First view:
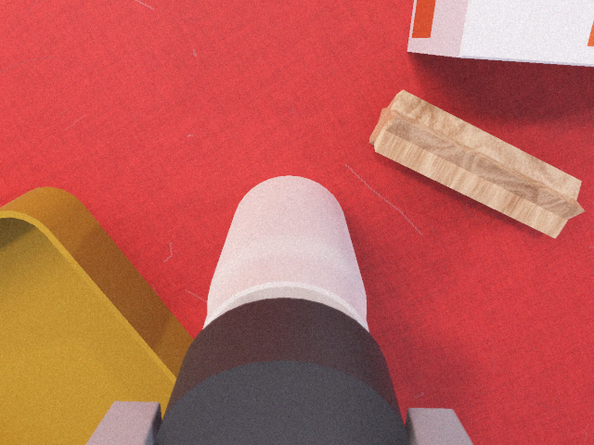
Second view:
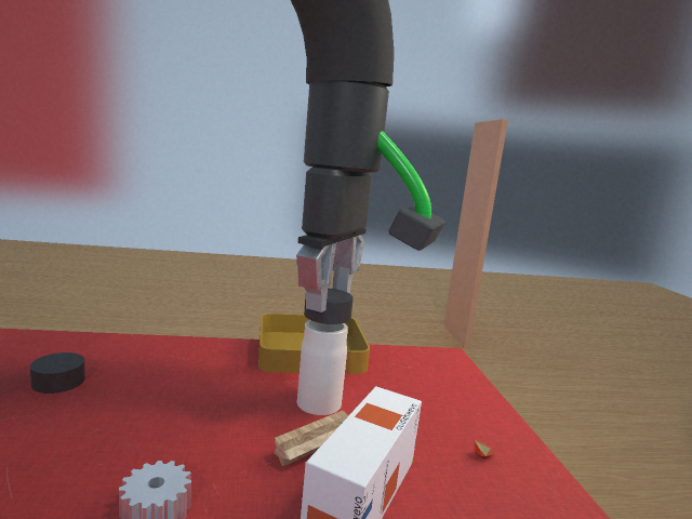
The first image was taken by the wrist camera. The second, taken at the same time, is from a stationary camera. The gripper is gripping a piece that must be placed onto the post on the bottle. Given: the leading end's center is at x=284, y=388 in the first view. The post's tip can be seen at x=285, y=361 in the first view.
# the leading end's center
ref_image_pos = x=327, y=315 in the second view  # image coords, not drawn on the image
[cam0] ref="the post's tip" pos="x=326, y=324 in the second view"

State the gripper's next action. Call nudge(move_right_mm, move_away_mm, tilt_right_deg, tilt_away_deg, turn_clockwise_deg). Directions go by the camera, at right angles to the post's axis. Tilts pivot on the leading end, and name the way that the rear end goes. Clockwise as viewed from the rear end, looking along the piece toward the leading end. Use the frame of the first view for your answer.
nudge(0.0, 0.0, 0, 0, 0)
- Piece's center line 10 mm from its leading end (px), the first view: x=283, y=421
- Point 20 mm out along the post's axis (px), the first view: x=284, y=420
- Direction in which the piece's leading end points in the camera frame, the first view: [0.00, -0.35, 0.93]
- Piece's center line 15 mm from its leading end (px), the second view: x=328, y=301
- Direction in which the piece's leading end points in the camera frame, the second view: [-0.10, 0.97, 0.22]
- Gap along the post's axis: 10.1 mm
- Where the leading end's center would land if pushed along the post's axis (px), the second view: x=326, y=325
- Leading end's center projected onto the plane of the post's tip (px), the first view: x=285, y=361
